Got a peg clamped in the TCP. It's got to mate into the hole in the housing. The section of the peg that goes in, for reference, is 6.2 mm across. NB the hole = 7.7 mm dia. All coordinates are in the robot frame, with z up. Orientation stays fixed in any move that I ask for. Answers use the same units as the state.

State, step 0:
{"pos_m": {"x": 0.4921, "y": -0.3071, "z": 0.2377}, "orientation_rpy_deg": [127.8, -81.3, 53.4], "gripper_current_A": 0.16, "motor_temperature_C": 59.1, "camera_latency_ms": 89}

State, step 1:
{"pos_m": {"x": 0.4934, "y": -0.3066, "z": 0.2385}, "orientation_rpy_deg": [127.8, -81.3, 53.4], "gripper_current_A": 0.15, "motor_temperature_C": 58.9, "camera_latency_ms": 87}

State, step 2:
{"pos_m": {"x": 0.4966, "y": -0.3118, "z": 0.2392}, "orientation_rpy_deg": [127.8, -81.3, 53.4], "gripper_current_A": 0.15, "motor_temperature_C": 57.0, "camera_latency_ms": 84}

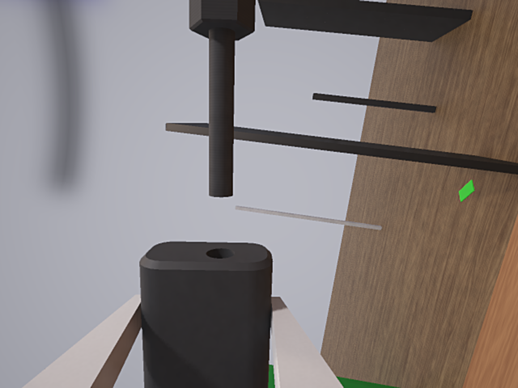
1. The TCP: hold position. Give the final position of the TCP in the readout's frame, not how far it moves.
{"x": 0.4966, "y": -0.3118, "z": 0.2392}
